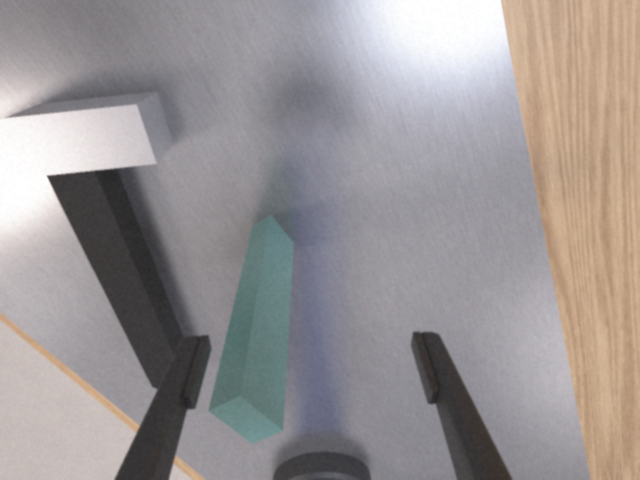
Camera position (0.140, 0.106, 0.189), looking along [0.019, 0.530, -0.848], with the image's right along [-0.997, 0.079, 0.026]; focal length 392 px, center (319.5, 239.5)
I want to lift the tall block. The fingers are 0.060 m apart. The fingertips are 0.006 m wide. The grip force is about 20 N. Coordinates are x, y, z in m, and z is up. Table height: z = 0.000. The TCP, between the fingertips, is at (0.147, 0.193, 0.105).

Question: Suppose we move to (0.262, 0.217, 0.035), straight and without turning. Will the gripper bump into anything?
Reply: Yes.

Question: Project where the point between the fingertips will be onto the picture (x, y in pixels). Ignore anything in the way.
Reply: (81, 285)

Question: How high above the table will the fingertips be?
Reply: 0.035 m

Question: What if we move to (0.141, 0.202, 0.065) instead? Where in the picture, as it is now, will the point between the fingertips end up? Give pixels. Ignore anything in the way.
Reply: (327, 278)

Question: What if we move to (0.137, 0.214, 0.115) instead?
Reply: (350, 408)

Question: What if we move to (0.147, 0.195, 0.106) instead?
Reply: (312, 347)

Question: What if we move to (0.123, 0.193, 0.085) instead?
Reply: (381, 291)

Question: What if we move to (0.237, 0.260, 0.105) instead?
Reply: (99, 476)

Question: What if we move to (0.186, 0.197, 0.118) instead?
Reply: (174, 395)

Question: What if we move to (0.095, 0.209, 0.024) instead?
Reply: (418, 231)

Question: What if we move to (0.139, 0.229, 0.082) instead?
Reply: (340, 359)
